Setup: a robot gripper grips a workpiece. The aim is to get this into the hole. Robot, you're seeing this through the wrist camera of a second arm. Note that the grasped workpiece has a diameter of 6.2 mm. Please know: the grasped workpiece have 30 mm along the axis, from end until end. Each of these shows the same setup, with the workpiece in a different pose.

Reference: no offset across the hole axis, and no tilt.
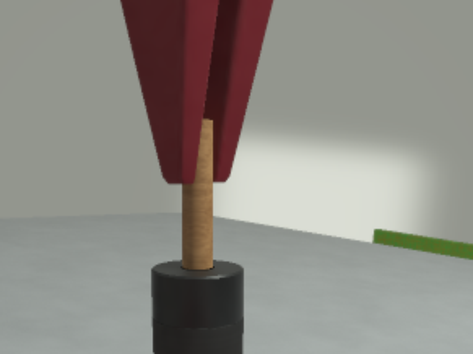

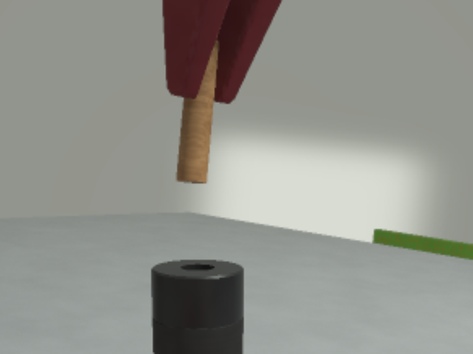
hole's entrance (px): (197, 267)
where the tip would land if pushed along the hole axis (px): (191, 267)
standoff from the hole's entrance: 17.5 mm

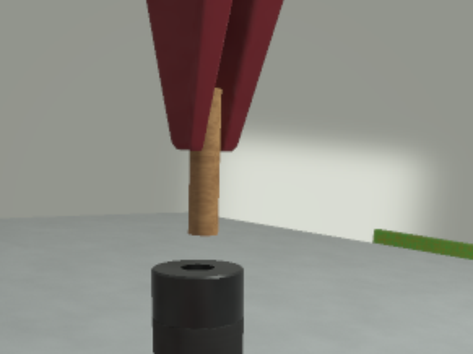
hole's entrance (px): (197, 267)
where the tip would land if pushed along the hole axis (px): (203, 266)
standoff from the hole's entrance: 6.7 mm

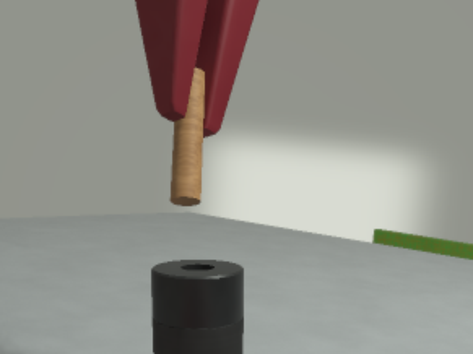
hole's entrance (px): (197, 267)
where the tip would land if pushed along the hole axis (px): (185, 267)
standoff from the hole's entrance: 13.6 mm

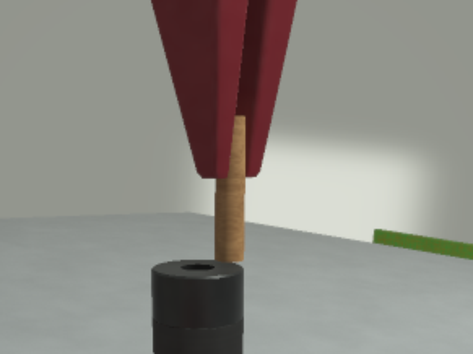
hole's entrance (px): (197, 267)
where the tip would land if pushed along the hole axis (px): (229, 264)
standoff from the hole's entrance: 1.2 mm

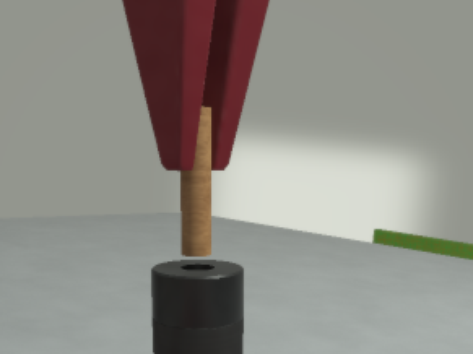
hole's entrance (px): (197, 267)
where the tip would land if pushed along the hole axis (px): (196, 267)
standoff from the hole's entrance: 2.7 mm

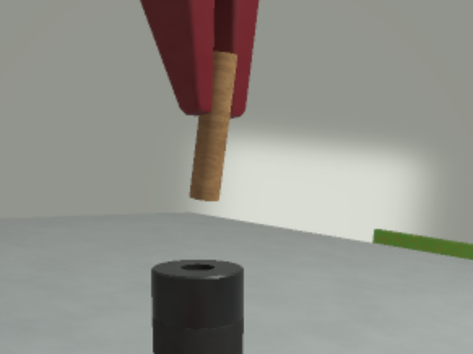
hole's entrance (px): (197, 267)
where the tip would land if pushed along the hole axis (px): (204, 265)
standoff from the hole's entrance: 14.1 mm

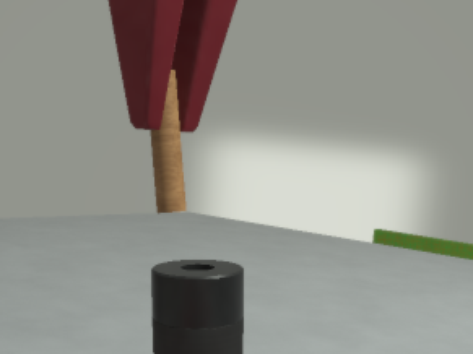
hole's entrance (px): (197, 267)
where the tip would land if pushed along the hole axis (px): (172, 263)
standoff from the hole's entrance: 11.1 mm
